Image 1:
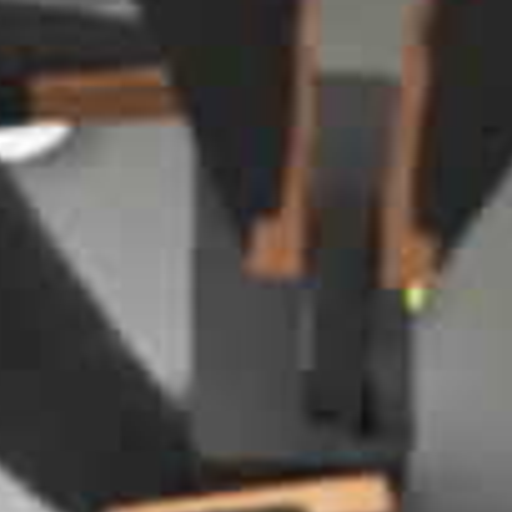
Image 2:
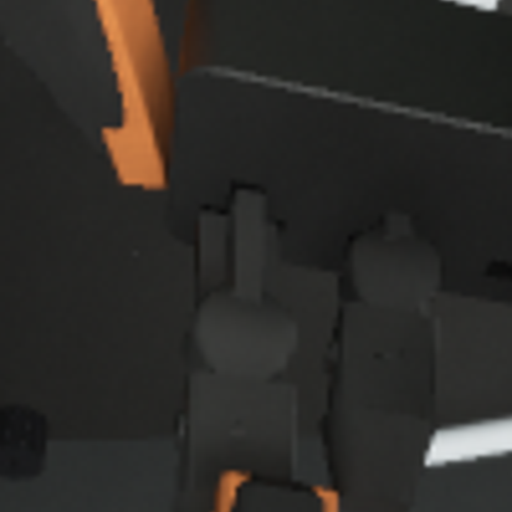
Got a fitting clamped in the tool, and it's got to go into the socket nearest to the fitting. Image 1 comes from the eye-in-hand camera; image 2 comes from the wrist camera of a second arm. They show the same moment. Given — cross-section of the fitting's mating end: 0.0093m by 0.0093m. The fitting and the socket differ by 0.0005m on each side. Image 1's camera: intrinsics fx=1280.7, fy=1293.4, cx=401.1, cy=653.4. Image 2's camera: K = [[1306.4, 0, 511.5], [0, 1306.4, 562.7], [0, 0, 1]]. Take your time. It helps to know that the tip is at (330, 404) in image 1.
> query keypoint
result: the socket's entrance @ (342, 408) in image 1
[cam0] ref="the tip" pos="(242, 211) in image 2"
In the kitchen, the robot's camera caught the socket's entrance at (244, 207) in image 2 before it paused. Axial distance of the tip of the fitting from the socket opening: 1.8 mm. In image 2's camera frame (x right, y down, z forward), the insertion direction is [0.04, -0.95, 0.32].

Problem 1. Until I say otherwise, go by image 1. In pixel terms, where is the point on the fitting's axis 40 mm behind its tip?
(342, 253)

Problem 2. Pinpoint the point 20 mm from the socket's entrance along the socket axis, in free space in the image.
(349, 351)

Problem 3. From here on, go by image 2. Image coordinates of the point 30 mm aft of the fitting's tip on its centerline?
(236, 443)

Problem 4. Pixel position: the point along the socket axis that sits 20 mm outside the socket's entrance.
(227, 355)

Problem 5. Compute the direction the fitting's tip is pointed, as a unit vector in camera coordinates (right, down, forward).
[-0.04, -0.95, 0.30]

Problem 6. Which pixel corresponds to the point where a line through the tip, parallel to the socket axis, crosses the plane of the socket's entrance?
(244, 198)

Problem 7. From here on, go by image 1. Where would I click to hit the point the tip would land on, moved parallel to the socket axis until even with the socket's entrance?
(330, 409)

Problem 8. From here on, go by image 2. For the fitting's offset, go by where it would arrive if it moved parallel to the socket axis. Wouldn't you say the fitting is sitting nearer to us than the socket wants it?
Yes

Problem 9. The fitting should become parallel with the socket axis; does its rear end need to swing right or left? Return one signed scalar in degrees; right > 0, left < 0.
-4.3

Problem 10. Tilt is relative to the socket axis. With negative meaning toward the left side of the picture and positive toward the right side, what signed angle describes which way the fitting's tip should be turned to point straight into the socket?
+4.3°

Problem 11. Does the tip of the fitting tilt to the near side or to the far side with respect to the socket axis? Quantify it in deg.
Far side, 0.1°
